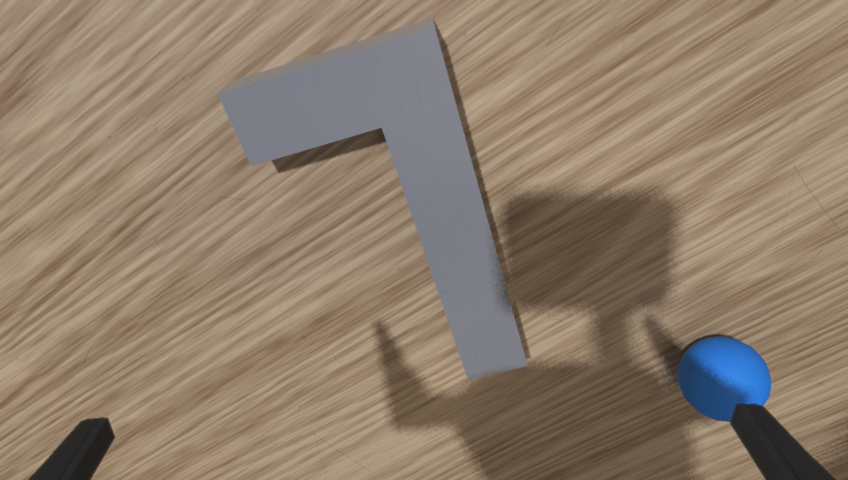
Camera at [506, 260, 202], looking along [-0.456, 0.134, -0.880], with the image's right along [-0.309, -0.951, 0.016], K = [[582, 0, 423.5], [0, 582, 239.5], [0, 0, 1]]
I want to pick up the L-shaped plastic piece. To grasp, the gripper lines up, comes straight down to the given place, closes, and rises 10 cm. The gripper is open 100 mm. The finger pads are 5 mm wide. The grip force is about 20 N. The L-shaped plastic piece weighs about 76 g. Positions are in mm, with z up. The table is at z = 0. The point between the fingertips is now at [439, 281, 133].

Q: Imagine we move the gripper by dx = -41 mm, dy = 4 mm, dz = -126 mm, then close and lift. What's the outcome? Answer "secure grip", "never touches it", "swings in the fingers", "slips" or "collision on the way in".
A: secure grip
